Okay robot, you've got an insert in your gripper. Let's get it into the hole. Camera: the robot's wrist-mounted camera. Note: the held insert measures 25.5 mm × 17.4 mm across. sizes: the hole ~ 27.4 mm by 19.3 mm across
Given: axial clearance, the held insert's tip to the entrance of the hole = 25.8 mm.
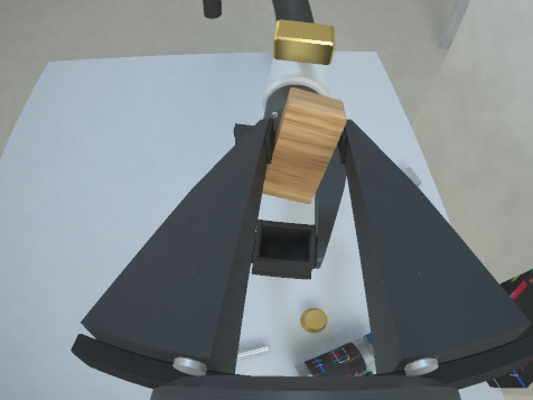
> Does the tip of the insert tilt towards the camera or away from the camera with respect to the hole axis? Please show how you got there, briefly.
Tip at (286, 189)
50 mm back along its center line: (315, 110)
If it were straight, that would be at (293, 130)
The difference has a component of 28.5 px away from the camera
At about 1.8 px/mm, that's 28.5 / 1.8 = 15.8 mm
Its rear end leans asin(15.8 / 50) = 18° that way, so its tip points towards the camera
Answer: Towards

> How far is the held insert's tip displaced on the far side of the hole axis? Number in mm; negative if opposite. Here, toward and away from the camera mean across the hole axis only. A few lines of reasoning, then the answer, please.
Tip at (286, 189), hole at (285, 242)
Gap along the axis ≈ 25.8 mm
Pushed straight in, it lands at (283, 208)
Its miss has a component of 33.4 px away from the camera
Scale that way ≈ 1.57 px/mm
Offset = 33.4 / 1.57 = 21.3 mm
Answer: 21.3

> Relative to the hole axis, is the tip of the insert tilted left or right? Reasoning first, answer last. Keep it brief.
Tip at (286, 189)
50 mm back along its center line: (315, 110)
If it were straight, that would be at (293, 130)
The difference has a component of 19.8 px right
At about 2.38 px/mm, that's 19.8 / 2.38 = 8.3 mm
Its rear end leans asin(8.3 / 50) = 10° that way, so its tip points left
Answer: Left

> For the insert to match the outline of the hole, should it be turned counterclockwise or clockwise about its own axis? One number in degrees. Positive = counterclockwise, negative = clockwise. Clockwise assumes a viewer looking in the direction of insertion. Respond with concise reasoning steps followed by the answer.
Across its tip, its midline runs from (264, 183) to (307, 193)
Matched to the hole, that would run from (264, 184) to (307, 193)
So it's rolled about 2° clockwise
Answer: 2
